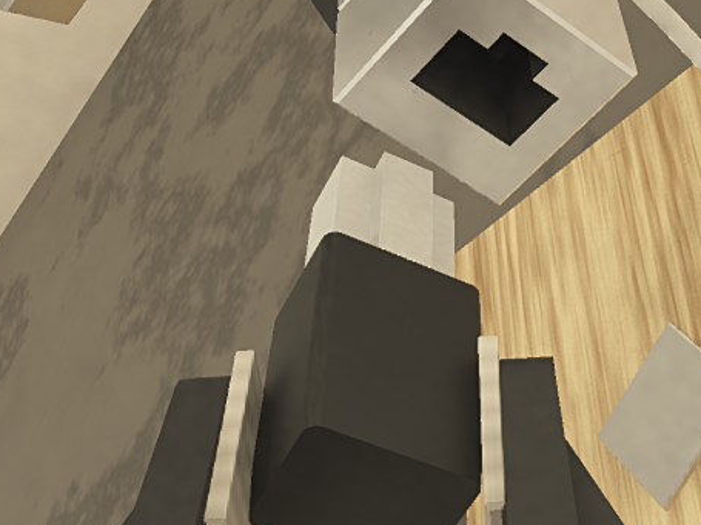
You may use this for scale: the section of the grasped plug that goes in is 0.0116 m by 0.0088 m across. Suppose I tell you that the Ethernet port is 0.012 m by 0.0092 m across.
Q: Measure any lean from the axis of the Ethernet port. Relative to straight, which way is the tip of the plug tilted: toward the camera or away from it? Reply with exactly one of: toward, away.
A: away
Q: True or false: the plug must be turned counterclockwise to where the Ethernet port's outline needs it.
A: False
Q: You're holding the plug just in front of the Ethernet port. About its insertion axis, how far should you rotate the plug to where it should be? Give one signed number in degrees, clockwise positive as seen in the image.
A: +12.1°
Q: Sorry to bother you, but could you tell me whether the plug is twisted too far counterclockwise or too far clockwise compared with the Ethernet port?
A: Counterclockwise
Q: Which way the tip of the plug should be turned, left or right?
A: It should be turned to the left.
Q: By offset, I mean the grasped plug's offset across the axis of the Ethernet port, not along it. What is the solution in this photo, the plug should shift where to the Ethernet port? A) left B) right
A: B
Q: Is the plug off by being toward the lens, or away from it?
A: Away from the lens, 11 mm.
